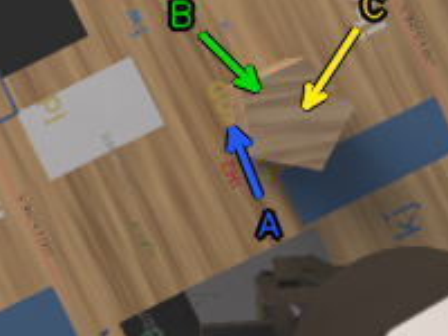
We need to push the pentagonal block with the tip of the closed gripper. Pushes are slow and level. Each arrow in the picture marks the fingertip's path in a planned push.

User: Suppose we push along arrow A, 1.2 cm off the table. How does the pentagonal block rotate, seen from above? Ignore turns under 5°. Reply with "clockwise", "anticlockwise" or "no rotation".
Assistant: clockwise
